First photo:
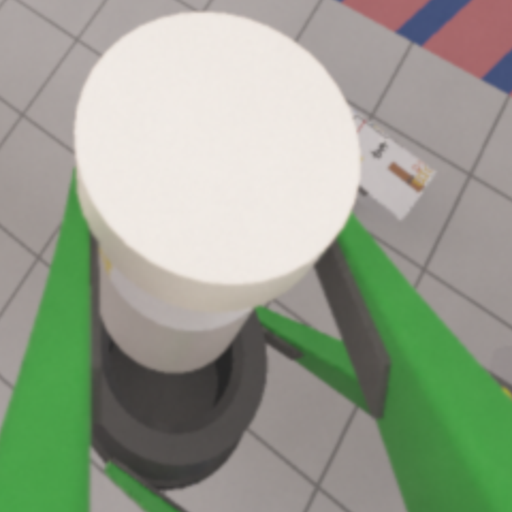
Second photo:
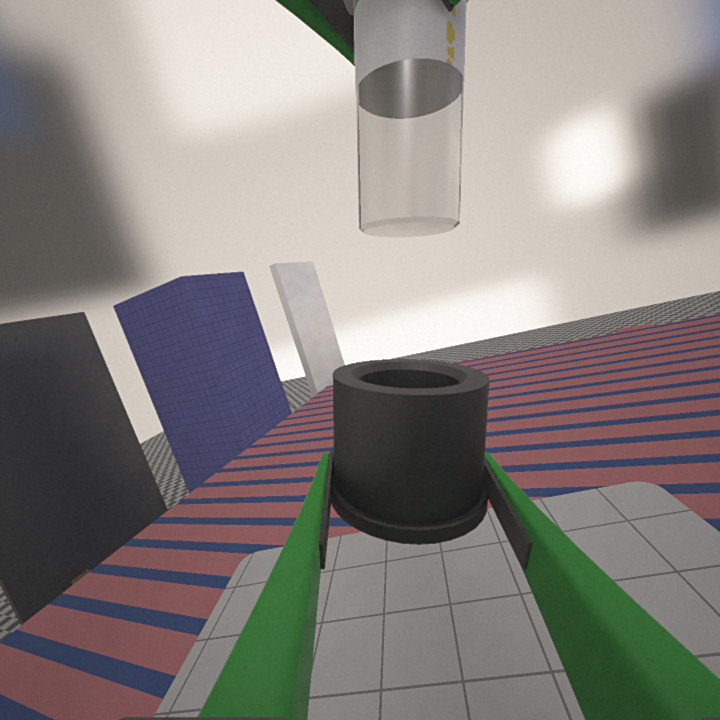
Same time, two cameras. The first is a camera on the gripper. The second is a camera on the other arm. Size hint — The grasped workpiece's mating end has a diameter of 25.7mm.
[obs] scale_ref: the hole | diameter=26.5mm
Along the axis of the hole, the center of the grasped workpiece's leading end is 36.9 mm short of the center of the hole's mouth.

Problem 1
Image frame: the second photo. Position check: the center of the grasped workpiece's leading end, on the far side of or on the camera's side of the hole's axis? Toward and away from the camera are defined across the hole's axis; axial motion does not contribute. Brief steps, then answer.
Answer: The second photo: leading end at (408, 230), hole at (408, 372)
The first photo: leading end at (169, 289), hole at (171, 347)
Let g be the gap along the axis, d the offset away from the second photo's camera, and s the offset to the right in the second photo
s ≈ -1.0 mm
In the second photo it looks 36.7 mm out along the axis: 0.97 g + 0.23 d = 36.7
In the first photo it looks -3.5 mm across the axis (right is positive): -0.97 d + 0.24 s = -3.5
Solving: g = 37.0 mm, d = 3.4 mm
Final answer: far side
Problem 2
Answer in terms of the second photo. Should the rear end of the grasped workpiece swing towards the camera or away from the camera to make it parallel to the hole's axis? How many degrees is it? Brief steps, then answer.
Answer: If it were straight, the grasped workpiece would be seen about 100° from end-on
It's seen about 99° from end-on
Its rear end leans 100 - 99 = 1° towards the camera, so its leading end points away from the camera
Final answer: away, 1°
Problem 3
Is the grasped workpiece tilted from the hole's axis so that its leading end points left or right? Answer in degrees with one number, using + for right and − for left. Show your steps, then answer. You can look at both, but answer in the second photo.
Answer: Leading end at (408, 230)
30 mm back along its center line: (408, 102)
If it were straight, that would be at (411, 102)
The difference has a component of 2.7 px left
At about 4.16 px/mm, that's 2.7 / 4.16 = 0.6 mm
Its rear end leans asin(0.6 / 30) = 1° that way, so its leading end points right
Final answer: 1
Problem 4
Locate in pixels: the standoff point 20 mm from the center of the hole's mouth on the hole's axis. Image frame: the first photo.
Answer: (180, 322)
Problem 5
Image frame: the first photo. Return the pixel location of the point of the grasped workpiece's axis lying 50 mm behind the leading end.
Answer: (200, 182)
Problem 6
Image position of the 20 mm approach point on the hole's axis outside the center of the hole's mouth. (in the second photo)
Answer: (410, 296)
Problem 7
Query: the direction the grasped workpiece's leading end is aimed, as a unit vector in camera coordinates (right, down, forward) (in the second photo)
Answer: [0.02, 0.98, 0.18]
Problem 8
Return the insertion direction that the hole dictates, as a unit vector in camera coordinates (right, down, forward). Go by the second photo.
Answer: [0.00, 0.99, 0.16]
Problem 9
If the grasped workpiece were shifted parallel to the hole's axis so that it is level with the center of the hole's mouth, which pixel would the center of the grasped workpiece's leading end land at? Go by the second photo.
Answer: (405, 370)
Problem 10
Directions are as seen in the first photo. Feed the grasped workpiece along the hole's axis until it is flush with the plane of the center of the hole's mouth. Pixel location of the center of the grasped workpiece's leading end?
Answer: (156, 339)
